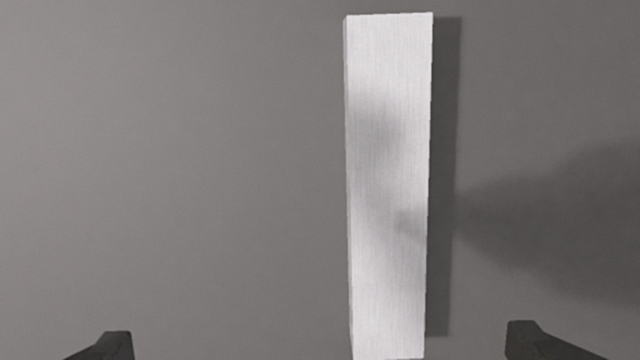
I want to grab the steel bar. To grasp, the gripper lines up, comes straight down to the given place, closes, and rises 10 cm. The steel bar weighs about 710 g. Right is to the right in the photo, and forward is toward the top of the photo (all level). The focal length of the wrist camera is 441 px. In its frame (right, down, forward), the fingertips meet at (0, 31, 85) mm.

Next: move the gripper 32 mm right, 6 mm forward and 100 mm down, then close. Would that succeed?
Yes.
